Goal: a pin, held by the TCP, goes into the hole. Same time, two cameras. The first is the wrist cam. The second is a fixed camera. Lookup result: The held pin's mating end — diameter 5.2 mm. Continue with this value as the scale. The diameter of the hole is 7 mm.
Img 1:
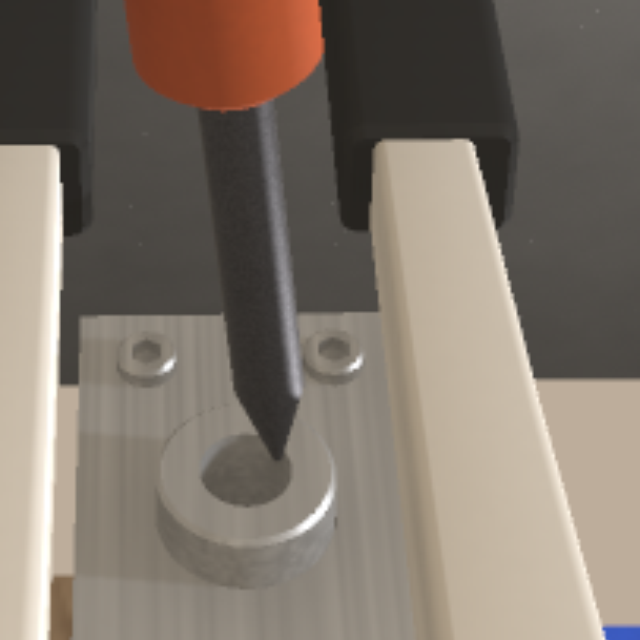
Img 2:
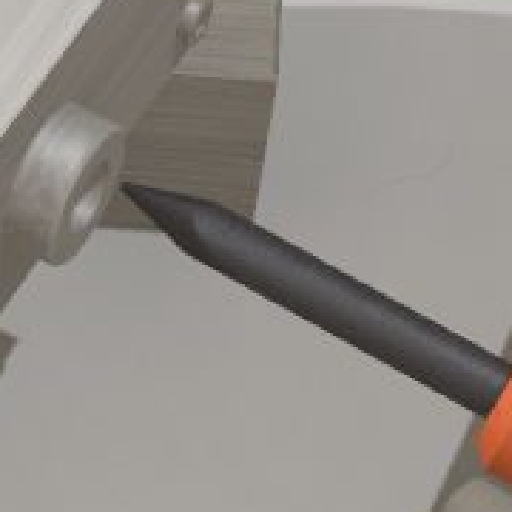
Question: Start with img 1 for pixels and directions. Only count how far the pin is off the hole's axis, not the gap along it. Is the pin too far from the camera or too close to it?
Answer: Too close to the camera, by 1.0 mm.

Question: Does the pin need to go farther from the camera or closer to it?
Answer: Farther from the camera, by 1.0 mm.

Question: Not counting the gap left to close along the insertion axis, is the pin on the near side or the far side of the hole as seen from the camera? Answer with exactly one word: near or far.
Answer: near

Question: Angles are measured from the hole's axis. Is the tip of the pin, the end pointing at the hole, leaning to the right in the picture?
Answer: Yes

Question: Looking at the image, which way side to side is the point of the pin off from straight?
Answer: Right

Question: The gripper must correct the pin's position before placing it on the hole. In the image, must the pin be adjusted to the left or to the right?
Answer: To the left

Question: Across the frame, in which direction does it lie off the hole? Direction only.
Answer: right
